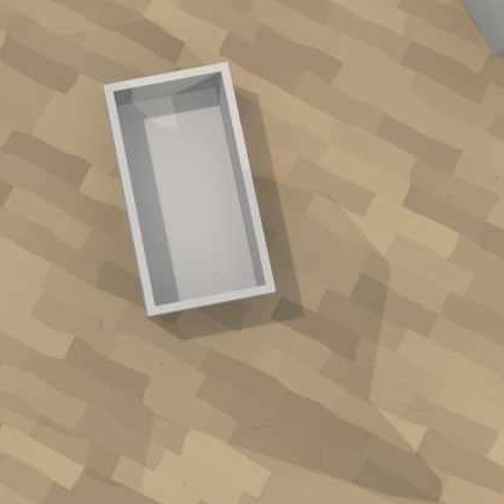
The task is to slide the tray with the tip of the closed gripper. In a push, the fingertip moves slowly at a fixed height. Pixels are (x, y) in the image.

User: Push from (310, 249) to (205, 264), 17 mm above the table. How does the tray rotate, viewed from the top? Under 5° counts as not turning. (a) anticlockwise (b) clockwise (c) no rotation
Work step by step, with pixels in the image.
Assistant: In the image, it goes mostly left.
The center of mass is at (185, 193).
The push's line passes below the center of mass.
Pushing left, below the center of mass, turns it clockwise.
Answer: b
